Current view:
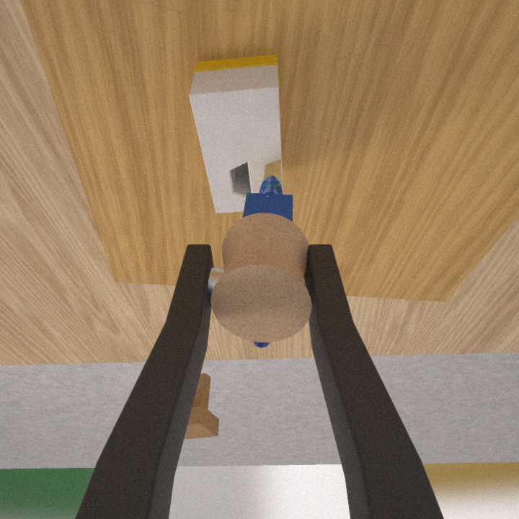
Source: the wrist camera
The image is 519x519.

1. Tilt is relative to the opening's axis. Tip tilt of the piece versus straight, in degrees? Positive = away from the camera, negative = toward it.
+2°
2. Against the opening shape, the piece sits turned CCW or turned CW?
CW
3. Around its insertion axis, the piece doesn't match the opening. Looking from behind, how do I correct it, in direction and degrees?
Counter-clockwise by 5°
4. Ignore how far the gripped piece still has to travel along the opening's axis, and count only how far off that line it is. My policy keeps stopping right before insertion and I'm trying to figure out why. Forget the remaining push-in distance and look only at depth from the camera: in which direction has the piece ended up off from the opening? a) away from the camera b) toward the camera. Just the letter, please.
b
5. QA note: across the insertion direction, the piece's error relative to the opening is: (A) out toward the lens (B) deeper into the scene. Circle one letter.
A
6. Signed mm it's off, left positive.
-14.6 mm
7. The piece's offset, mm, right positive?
14.6 mm
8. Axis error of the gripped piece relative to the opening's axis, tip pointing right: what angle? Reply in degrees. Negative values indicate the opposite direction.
4
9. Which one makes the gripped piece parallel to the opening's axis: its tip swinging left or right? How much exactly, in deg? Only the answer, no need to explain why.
Left, 4 degrees
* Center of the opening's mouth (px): (240, 181)
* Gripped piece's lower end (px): (272, 175)
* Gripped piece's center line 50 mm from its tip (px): (265, 253)
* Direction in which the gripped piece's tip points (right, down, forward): [0.08, -0.72, 0.69]
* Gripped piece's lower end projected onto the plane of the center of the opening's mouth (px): (272, 174)
